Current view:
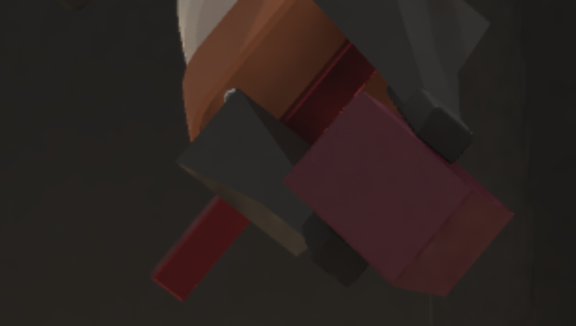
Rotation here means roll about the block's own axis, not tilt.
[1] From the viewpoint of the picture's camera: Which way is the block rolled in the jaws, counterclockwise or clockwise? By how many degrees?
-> 0 degrees
